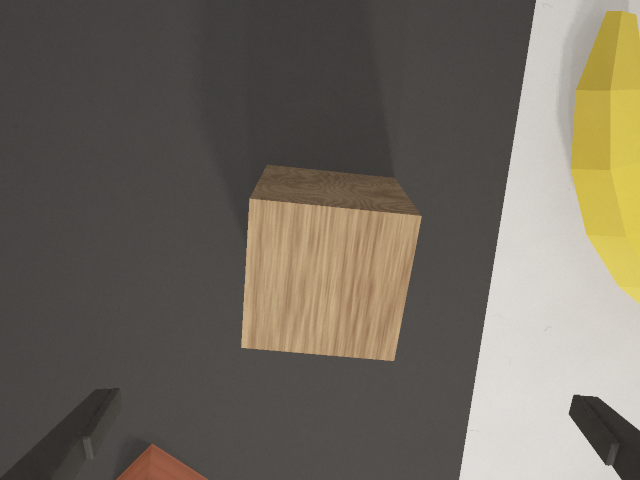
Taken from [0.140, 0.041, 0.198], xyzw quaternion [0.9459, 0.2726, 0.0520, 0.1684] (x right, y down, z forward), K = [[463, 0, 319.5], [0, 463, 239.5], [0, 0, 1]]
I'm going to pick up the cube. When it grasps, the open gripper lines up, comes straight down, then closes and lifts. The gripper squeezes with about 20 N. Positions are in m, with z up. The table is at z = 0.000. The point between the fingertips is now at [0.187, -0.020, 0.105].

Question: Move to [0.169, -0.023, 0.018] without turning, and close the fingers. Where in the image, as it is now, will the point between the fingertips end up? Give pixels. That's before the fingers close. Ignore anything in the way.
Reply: [293, 247]

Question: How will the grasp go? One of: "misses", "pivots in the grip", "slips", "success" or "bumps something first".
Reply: success

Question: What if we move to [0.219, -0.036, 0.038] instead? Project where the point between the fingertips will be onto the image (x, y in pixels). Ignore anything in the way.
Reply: [380, 350]

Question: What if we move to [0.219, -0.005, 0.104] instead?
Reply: [484, 413]
